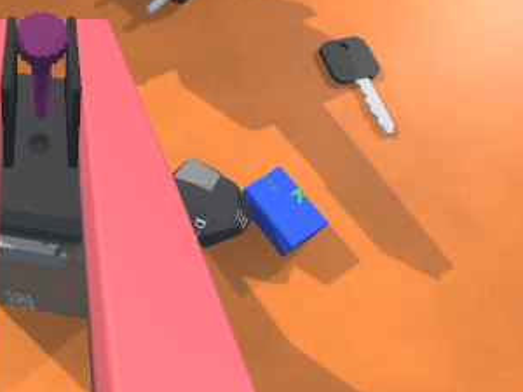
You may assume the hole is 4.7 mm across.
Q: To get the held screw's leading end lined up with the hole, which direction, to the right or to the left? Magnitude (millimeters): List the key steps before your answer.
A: Tip at (41, 110), hole at (39, 144)
Gap along the axis ≈ 18.3 mm
Pushed straight in, it lands at (44, 144)
Its miss has a component of 4.4 px to the right
Scale that way ≈ 4.18 px/mm
Offset = 4.4 / 4.18 = 1.1 mm
=> left, 1.1 mm

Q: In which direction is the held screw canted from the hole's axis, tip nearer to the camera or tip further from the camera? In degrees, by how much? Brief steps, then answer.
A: Tip at (41, 110)
20 mm back along its center line: (41, 61)
If it were straight, that would be at (37, 62)
The difference has a component of 0.7 px further from the camera
At about 4.58 px/mm, that's 0.7 / 4.58 = 0.2 mm
Its back end leans asin(0.2 / 20) = 1° that way, so its tip points nearer to the camera
=> nearer, 1 degree

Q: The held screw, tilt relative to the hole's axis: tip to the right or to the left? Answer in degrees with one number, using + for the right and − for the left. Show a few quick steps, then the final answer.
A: Tip at (41, 110)
20 mm back along its center line: (41, 61)
If it were straight, that would be at (37, 62)
The difference has a component of 4.5 px to the right
At about 5.34 px/mm, that's 4.5 / 5.34 = 0.8 mm
Its back end leans asin(0.8 / 20) = 2° that way, so its tip points to the left
=> -2

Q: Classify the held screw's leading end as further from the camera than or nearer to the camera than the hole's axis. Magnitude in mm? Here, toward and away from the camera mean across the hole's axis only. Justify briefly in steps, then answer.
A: Tip at (41, 110), hole at (39, 144)
Gap along the axis ≈ 18.3 mm
Pushed straight in, it lands at (44, 144)
Its miss has a component of 0.6 px nearer to the camera
Scale that way ≈ 3.88 px/mm
Offset = 0.6 / 3.88 = 0.2 mm
=> nearer, 0.2 mm
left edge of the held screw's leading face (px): (32, 111)
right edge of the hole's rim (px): (49, 143)
